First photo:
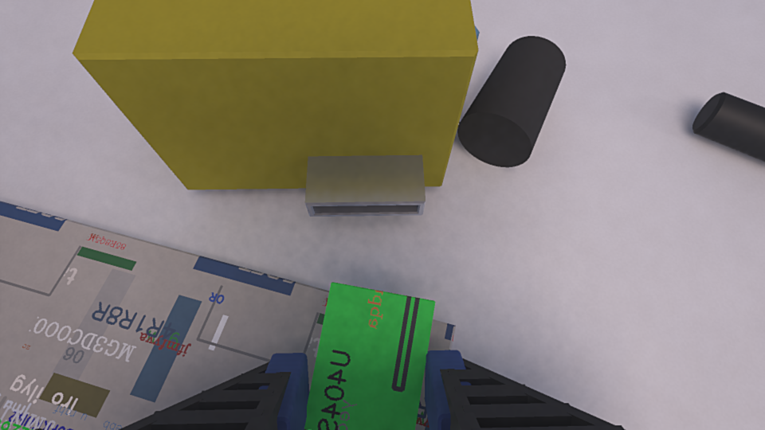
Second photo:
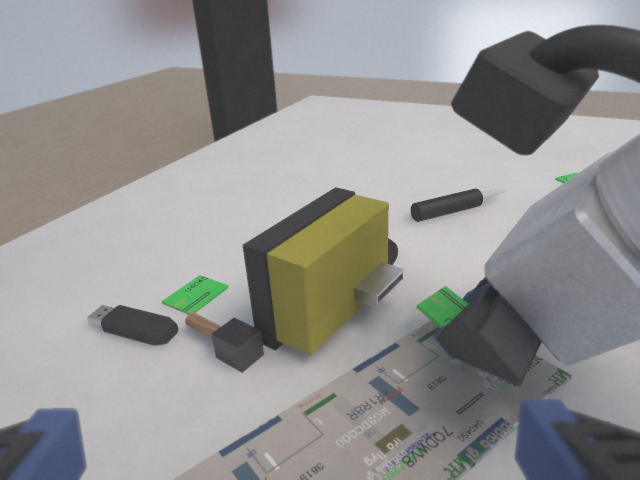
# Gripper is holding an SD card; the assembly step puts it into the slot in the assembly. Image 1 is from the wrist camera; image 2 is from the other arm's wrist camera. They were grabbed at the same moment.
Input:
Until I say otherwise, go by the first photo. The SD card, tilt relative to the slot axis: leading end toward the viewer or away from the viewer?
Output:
toward
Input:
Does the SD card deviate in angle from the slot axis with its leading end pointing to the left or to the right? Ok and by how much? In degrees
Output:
11 degrees right
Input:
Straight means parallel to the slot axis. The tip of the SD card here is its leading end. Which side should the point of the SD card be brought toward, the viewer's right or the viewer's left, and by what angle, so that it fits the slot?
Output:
The viewer's left, 11°
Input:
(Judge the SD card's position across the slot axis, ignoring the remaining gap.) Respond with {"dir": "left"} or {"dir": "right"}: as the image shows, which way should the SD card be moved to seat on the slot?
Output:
{"dir": "left"}
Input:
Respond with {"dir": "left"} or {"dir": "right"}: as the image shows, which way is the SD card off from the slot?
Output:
{"dir": "right"}
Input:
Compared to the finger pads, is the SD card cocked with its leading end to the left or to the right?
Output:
right
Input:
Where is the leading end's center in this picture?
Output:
(383, 291)
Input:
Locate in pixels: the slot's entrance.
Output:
(365, 210)
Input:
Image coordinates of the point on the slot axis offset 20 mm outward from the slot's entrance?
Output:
(365, 288)
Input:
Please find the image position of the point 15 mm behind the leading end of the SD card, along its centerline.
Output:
(371, 358)
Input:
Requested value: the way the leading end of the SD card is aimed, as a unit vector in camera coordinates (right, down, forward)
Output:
[0.18, -0.97, 0.14]
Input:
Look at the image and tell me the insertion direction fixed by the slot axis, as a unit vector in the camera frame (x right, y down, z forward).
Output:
[-0.02, -0.90, 0.43]
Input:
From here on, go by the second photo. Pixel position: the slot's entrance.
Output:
(390, 287)
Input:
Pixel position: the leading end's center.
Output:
(430, 296)
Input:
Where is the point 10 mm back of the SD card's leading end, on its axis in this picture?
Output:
(446, 308)
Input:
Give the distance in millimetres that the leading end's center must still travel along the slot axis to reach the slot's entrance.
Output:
20.9 mm
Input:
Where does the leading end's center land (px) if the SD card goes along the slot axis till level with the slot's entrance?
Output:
(394, 283)
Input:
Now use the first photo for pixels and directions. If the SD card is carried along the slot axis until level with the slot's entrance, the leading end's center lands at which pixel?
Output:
(381, 209)
